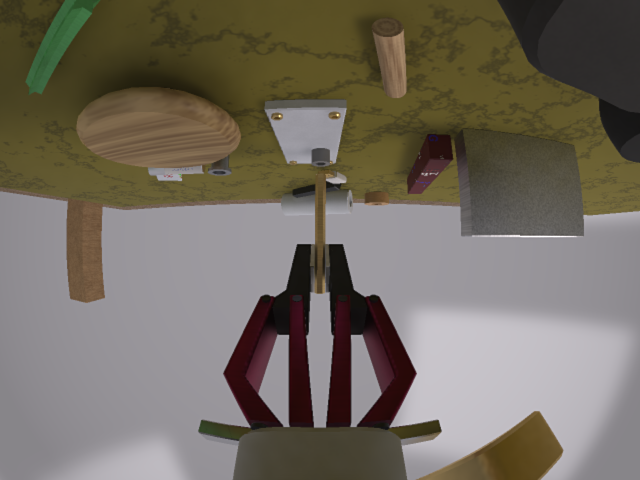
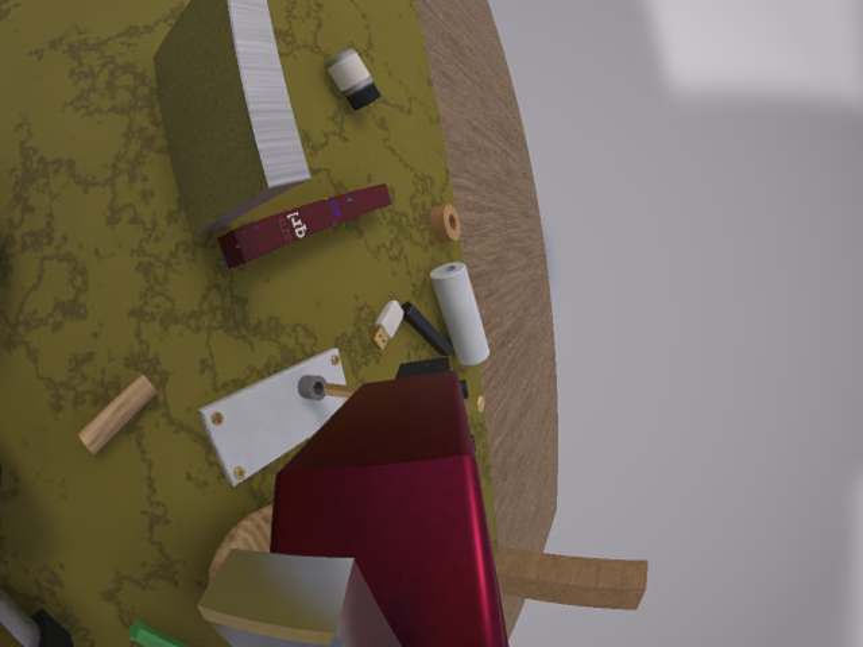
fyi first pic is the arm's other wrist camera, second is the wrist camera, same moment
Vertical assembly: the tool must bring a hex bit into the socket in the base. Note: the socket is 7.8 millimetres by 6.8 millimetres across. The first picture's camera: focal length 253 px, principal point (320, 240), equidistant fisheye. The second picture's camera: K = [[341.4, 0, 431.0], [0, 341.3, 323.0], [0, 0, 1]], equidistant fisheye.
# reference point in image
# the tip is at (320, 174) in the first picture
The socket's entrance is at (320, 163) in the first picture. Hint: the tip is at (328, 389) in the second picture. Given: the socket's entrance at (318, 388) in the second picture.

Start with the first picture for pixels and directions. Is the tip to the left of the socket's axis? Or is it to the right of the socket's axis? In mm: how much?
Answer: 0 mm

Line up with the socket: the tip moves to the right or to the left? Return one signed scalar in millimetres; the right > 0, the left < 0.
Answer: 0

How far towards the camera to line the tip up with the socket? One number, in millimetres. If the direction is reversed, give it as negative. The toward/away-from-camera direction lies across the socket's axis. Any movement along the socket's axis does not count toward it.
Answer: 0

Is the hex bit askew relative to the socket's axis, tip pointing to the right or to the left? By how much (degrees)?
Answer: 0°

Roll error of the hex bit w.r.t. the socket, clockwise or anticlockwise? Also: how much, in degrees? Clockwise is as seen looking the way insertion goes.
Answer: Unclear from this view: somewhere between 17° clockwise and 13° anticlockwise. I'd look again from closer, or from another side.
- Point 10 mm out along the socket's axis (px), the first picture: (320, 177)
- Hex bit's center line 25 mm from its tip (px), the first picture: (320, 209)
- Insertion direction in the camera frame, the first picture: [0.00, -1.00, 0.00]
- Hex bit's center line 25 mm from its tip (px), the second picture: (364, 393)
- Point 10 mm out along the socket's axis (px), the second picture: (331, 389)
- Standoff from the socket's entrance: 8 mm
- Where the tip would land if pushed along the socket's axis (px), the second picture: (318, 388)
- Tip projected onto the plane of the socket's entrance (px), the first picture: (320, 163)

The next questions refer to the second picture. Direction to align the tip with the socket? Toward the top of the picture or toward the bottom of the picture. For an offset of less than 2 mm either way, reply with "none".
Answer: none
